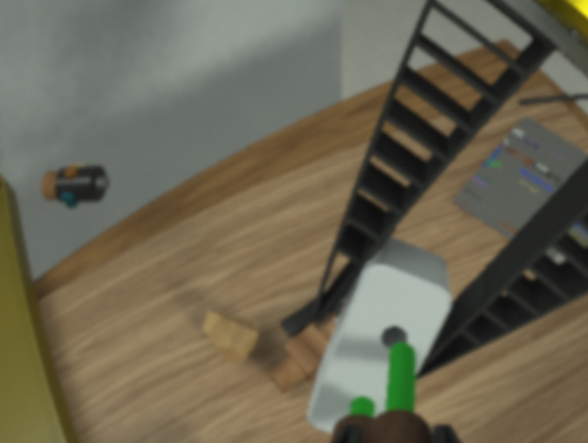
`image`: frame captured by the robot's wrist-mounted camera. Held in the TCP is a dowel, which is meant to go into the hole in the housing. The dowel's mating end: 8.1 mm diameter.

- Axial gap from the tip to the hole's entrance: 0.2 mm
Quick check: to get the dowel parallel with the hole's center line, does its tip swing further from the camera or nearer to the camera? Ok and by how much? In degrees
0°
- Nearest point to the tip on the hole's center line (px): (394, 338)
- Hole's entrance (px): (394, 338)
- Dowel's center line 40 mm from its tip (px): (399, 433)
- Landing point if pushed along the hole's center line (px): (402, 353)
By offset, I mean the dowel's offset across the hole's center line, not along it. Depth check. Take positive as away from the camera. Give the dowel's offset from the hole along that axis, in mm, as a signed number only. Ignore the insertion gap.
+5.2
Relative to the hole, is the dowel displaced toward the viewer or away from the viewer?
Away from the viewer
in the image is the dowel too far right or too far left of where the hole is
too far right
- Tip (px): (402, 353)
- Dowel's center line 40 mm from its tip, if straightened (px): (399, 433)
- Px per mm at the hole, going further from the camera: 2.9
